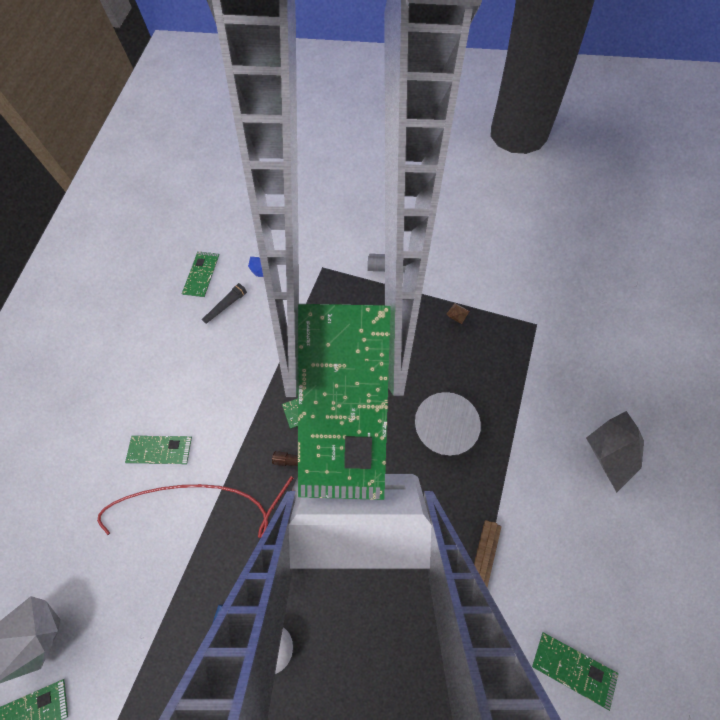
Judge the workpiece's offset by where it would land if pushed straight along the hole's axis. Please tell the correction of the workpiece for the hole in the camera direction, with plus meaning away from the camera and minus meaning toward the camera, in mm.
+12 mm
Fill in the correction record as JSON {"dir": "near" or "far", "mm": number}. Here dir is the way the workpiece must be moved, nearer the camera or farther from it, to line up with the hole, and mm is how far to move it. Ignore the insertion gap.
{"dir": "far", "mm": 12}
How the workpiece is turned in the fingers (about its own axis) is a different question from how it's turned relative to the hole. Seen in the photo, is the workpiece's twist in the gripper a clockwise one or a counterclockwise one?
It's a clockwise twist.
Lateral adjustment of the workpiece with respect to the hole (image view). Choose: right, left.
Right
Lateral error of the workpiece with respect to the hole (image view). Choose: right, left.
Left
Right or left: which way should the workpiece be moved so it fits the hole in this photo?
right
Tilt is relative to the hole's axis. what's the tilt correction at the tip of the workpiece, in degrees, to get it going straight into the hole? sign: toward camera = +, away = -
-2°
